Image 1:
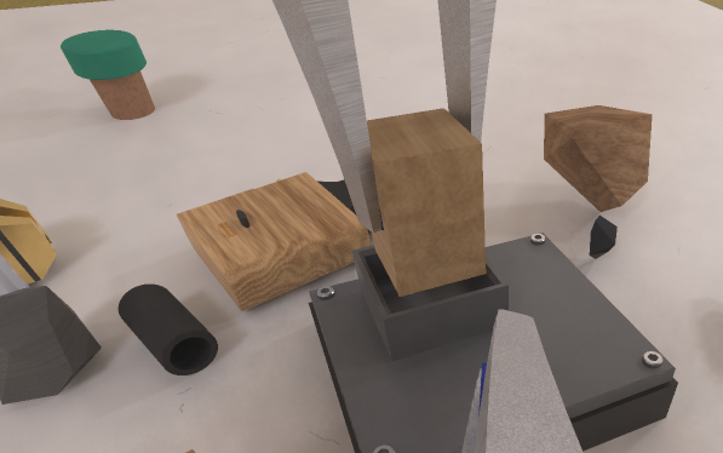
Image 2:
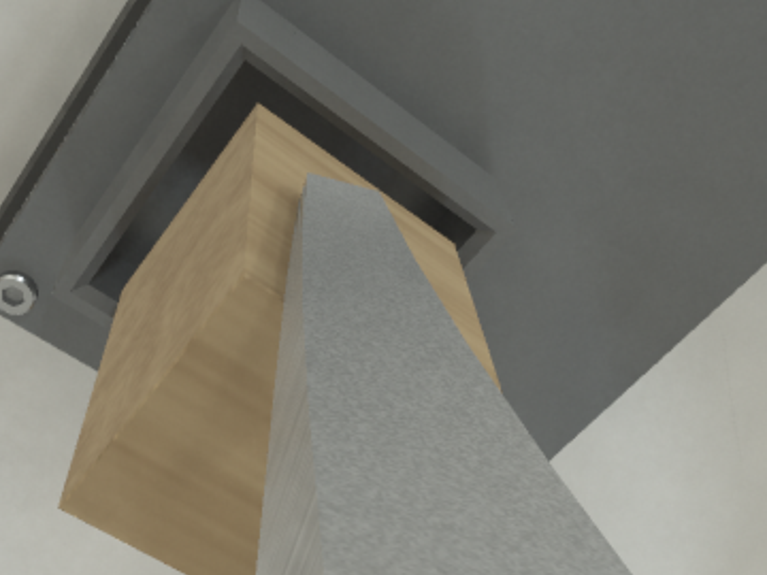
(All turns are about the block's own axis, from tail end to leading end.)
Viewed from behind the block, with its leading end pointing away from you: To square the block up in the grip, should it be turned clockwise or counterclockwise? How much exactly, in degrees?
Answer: counterclockwise, 20.6 degrees
